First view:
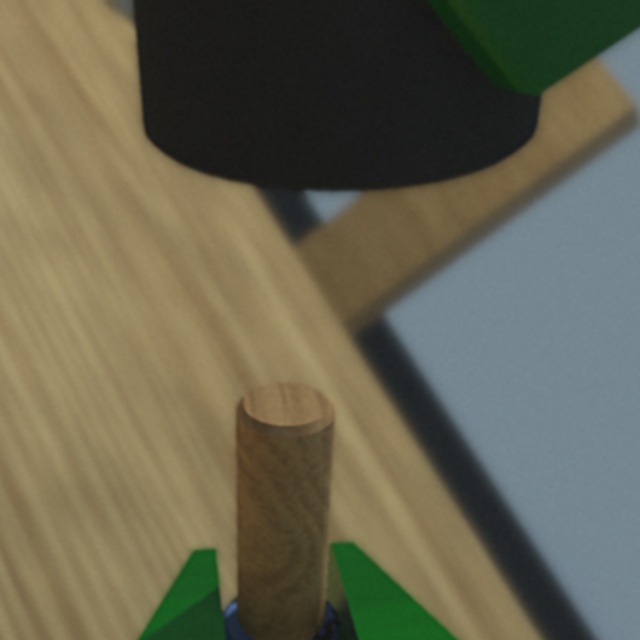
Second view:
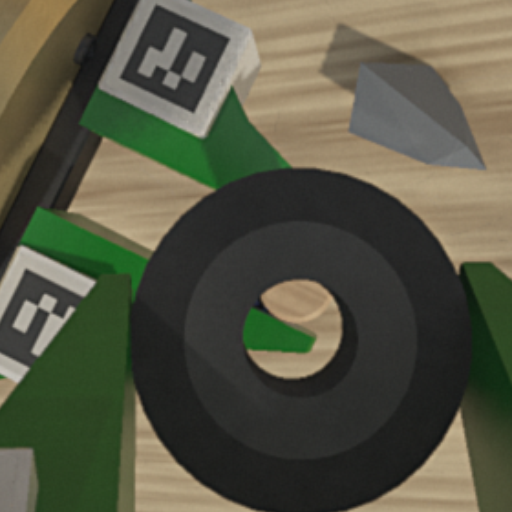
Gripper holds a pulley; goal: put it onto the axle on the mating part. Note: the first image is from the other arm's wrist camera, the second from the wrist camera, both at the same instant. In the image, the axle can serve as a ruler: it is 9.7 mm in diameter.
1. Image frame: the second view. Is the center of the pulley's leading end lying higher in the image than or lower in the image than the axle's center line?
lower

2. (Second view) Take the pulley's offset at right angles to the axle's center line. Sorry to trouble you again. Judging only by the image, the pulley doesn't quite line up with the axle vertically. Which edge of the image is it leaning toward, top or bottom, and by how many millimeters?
Bottom, 2.4 mm

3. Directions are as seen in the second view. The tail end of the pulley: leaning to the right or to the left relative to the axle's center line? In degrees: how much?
1 degree left

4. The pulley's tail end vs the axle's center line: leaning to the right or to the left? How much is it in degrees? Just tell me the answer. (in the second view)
1 degree left

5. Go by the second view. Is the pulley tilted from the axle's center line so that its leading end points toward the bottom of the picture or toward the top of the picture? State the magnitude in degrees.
2 degrees down

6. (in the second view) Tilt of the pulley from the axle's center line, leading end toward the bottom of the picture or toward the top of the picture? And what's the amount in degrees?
2 degrees down
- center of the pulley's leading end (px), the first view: [336, 125]
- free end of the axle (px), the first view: [285, 402]
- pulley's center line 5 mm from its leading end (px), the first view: [337, 61]
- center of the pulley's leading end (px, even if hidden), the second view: [291, 326]
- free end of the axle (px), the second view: [297, 284]
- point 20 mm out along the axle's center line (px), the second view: [311, 297]
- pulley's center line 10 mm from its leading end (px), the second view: [296, 333]
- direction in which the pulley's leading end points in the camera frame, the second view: [-0.01, 0.14, 0.99]
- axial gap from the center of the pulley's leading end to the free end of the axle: 26.8 mm
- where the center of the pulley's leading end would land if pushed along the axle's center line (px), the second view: [276, 304]
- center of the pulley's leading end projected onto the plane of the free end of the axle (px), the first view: [322, 408]
